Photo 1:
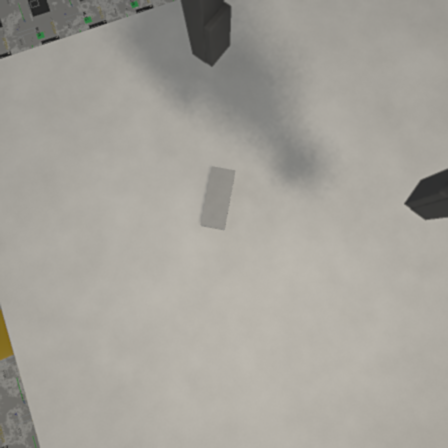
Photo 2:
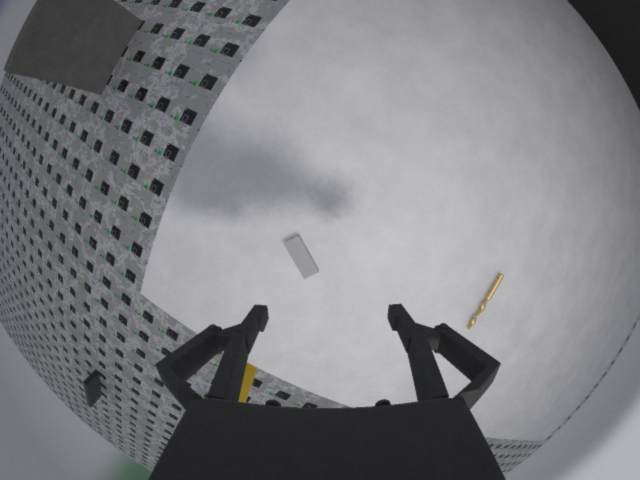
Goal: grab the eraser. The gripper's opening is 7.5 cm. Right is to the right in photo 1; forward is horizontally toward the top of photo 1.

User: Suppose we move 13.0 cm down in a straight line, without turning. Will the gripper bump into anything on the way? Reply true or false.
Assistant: false
